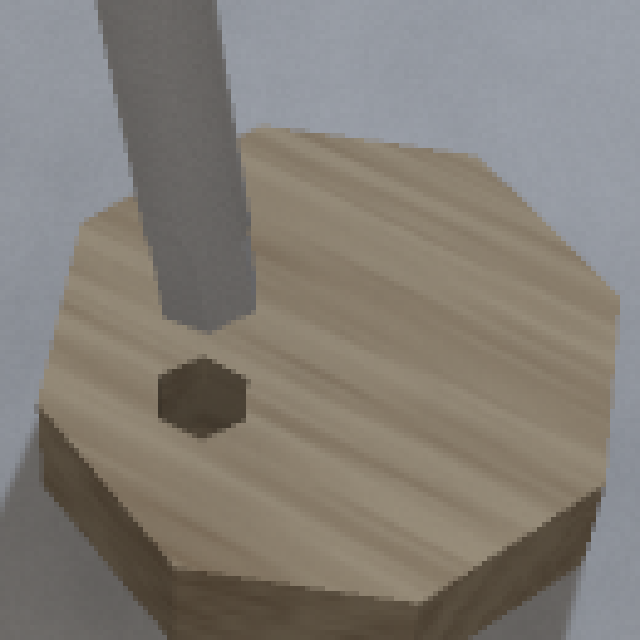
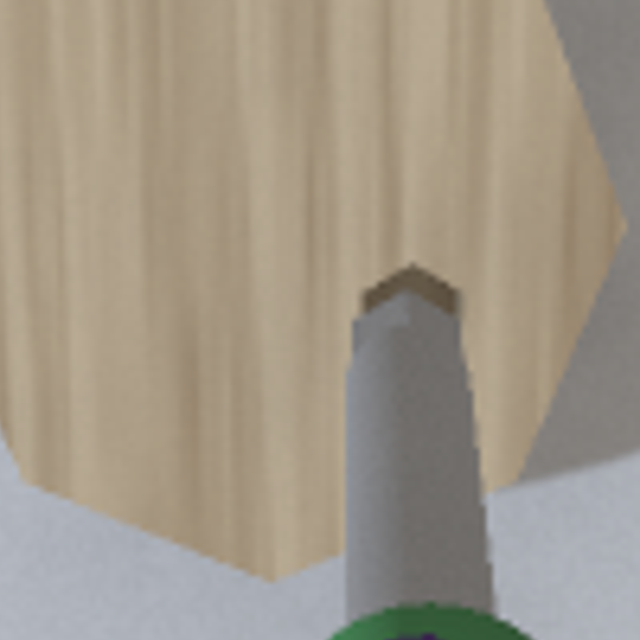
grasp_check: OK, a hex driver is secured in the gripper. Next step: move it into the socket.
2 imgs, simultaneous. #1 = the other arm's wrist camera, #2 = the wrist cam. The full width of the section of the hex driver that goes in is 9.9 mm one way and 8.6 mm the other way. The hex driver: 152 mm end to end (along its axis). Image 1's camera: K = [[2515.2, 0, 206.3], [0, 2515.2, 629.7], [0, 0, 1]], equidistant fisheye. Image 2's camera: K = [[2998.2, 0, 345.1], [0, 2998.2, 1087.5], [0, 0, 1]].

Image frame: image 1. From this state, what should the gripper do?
Tilt the hex driver's tail end 8° to the right and 5° nearer to the camera, pivoting on its tip. Move the hex driver 1 mm to the left and 1 mm nearer to the camera. Then push it straight in.
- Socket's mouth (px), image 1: [202, 397]
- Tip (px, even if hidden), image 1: [210, 299]
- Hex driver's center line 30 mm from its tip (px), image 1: [167, 63]
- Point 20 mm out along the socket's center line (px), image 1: [205, 273]
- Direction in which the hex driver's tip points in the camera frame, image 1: [0.12, 0.58, 0.81]
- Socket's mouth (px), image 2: [412, 323]
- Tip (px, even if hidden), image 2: [405, 347]
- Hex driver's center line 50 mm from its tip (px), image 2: [418, 578]
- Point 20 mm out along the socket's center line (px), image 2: [420, 356]
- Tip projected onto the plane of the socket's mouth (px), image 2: [401, 323]
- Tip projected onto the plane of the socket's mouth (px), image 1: [207, 390]
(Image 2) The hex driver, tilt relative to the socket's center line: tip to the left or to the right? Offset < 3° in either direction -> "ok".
ok
